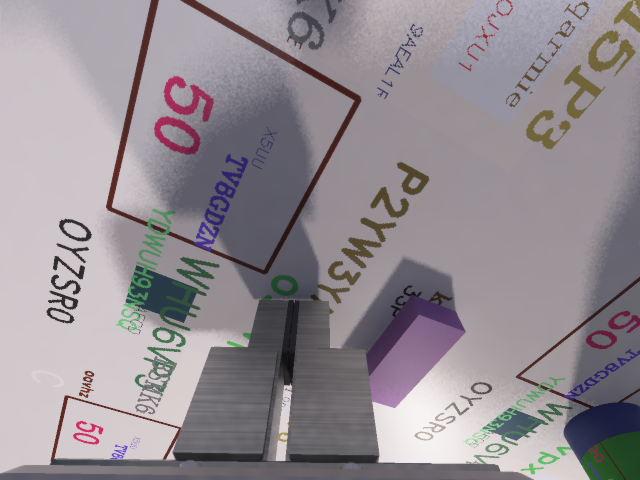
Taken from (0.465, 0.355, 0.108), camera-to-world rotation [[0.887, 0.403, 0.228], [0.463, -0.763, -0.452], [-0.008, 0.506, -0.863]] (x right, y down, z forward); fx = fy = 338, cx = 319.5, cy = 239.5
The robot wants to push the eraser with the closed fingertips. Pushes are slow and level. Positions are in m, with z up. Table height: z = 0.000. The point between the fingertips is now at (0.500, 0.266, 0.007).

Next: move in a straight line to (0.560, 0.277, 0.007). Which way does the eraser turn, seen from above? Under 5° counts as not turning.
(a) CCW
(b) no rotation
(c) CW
c

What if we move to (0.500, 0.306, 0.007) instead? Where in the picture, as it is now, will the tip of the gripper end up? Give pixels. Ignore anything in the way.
(345, 238)
